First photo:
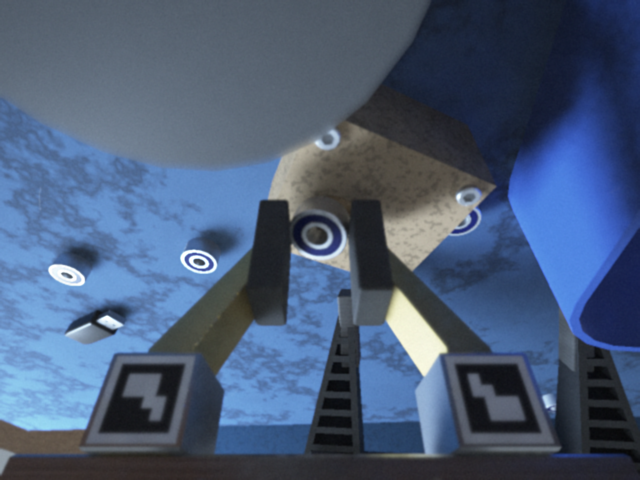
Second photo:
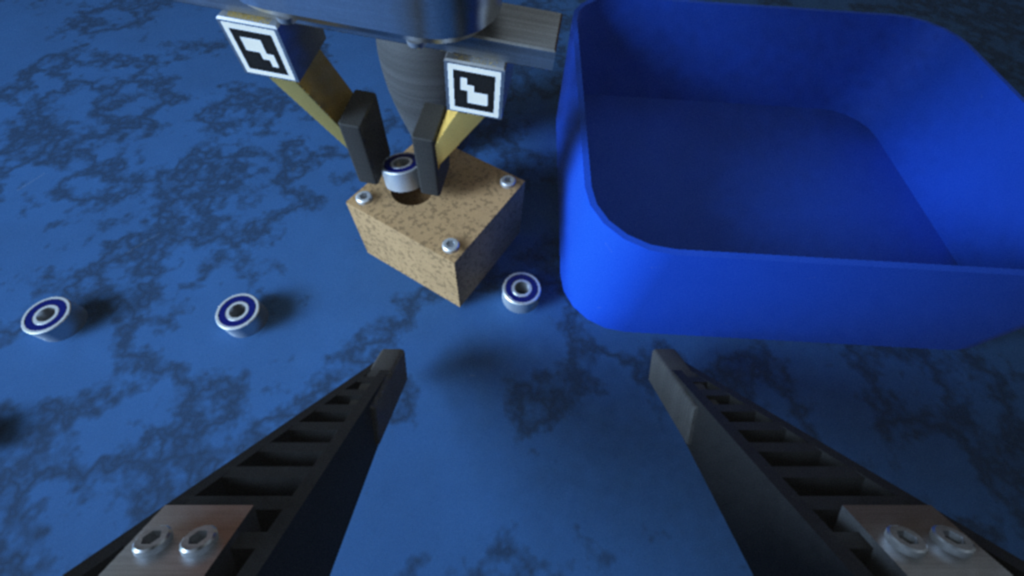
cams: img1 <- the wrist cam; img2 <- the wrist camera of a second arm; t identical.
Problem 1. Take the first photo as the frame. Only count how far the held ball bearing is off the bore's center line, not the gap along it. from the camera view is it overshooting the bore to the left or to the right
to the left
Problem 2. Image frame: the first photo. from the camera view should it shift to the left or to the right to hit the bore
to the right
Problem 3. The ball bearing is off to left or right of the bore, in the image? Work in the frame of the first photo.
Left
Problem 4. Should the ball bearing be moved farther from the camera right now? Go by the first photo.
Yes
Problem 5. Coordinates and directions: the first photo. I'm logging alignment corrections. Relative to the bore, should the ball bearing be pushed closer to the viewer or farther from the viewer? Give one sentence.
It should be pushed farther from the viewer.
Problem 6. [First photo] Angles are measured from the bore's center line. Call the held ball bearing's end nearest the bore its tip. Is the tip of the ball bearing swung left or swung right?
It's swung right.
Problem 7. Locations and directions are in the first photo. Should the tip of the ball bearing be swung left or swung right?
It should be swung left.
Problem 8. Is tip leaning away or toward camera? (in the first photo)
away
